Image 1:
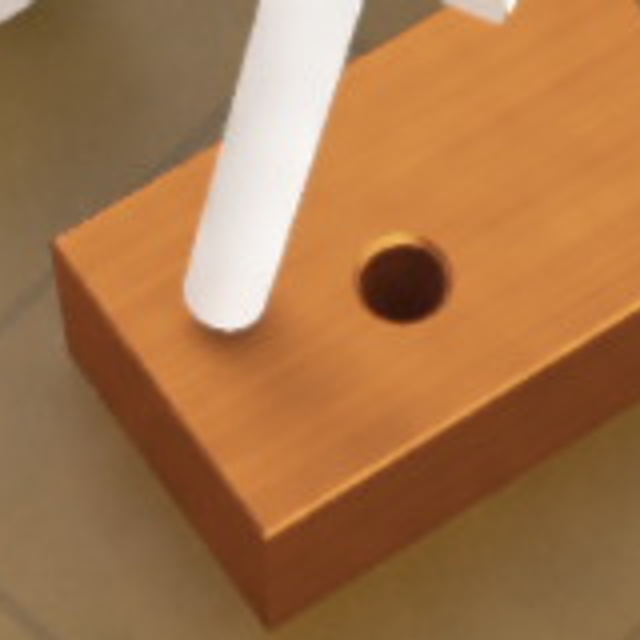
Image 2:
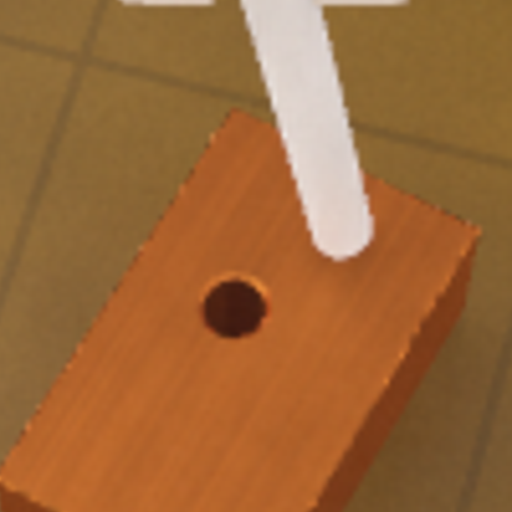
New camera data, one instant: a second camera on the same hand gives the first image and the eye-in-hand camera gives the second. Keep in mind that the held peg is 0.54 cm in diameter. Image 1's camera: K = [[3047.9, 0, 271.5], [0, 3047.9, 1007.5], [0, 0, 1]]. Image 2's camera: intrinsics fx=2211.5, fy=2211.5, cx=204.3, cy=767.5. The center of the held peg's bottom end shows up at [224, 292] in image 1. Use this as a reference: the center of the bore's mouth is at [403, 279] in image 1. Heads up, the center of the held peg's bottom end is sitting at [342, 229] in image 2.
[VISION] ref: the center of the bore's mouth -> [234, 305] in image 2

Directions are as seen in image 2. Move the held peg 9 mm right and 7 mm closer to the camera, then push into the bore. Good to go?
Not yet. That move goes the wrong way. Tilt the held peg's upper end 8.5° right and 6.2° farther from the camera, pivoting on its lower end. Shift the held peg 9 mm left and 7 mm closer to the camera. Then push it straight in.
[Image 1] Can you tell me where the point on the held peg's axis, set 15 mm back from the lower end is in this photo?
[262, 165]
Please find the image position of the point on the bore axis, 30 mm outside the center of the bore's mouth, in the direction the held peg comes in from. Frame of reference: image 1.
[416, 10]
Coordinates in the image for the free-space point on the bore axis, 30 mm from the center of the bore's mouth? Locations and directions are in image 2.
[233, 120]
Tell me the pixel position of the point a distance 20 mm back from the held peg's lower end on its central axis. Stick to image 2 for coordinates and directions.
[315, 129]
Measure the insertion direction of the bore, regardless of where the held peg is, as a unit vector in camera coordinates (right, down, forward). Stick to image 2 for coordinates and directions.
[0.02, 0.27, 0.96]
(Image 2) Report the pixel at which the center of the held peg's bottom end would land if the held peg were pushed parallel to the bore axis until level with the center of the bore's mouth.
[341, 237]
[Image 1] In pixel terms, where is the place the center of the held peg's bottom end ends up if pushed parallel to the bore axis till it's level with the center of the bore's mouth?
[225, 303]
